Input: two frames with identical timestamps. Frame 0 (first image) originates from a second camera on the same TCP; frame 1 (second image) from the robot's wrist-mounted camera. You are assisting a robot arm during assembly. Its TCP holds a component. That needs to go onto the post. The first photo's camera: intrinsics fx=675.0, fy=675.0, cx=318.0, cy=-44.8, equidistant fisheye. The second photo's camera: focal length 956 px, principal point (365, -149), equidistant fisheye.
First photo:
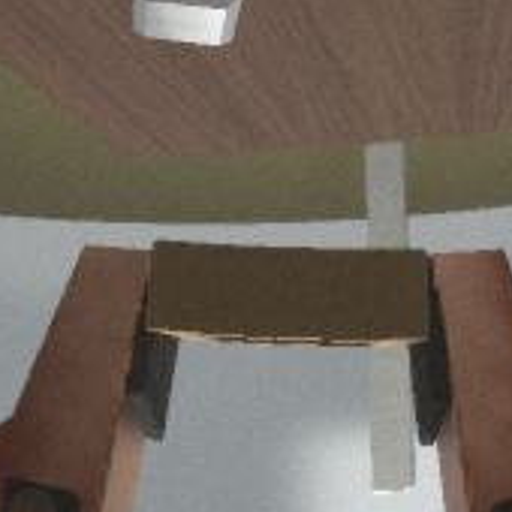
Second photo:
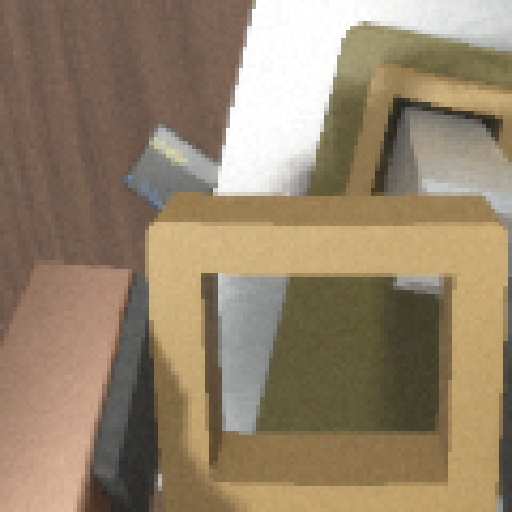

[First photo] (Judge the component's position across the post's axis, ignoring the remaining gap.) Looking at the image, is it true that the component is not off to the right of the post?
No
